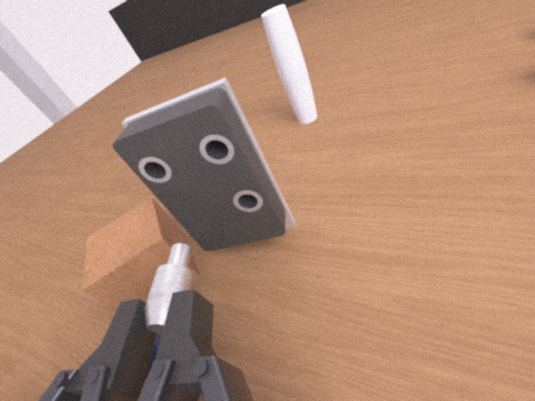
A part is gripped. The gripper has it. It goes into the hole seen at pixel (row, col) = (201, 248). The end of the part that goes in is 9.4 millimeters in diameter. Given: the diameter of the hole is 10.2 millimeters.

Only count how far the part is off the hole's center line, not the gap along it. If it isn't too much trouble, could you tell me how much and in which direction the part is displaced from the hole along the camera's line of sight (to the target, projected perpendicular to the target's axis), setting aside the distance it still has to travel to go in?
15.8 mm away from the camera

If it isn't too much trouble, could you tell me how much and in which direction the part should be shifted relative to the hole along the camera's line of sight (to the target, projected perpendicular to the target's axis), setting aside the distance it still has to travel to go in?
15.8 mm toward the camera

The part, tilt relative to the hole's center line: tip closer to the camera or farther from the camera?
Closer

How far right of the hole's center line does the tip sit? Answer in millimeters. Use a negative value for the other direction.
-25.7

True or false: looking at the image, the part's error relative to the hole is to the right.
False

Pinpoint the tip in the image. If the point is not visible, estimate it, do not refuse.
(182, 246)

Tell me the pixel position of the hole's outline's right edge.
(257, 203)

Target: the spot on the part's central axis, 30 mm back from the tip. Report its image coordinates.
(165, 310)

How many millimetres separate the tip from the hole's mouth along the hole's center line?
23.1 mm

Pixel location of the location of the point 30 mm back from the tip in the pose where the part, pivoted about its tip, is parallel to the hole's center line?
(163, 308)

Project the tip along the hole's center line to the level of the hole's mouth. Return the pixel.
(194, 211)

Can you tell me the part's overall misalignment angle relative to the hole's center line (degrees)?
3 degrees
